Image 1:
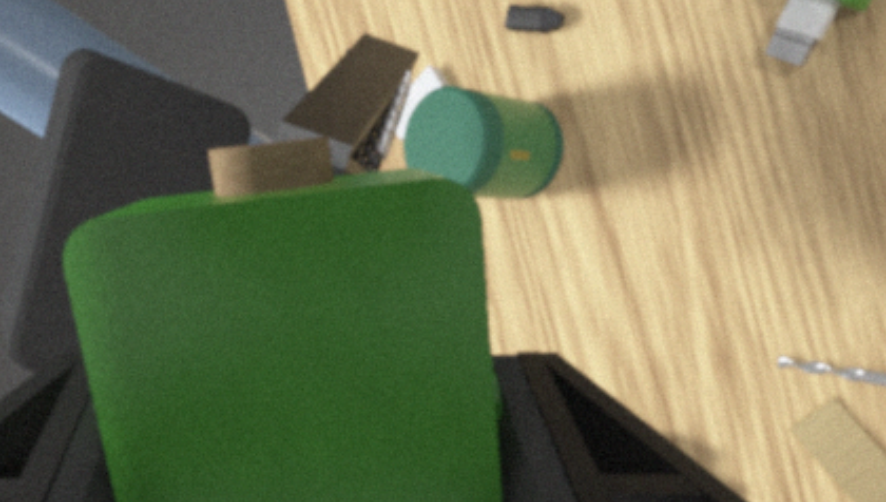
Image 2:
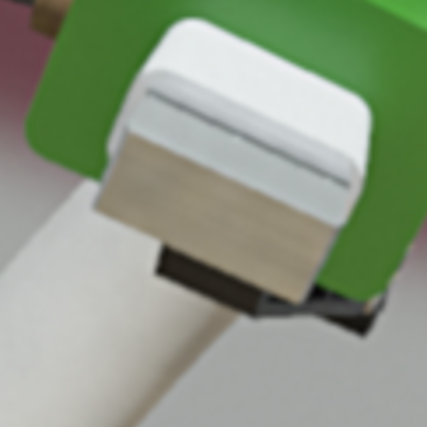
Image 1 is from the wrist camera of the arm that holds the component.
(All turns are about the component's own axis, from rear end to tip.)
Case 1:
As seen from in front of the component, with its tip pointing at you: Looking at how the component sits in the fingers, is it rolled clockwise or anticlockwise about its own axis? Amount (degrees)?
Clockwise, 7°
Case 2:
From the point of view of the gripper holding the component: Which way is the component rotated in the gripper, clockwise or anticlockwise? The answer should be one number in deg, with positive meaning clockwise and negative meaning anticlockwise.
-7
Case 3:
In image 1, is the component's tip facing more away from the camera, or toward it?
Away
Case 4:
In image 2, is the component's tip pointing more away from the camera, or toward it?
Toward
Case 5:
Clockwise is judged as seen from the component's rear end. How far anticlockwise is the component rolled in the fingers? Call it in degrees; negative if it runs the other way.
+7
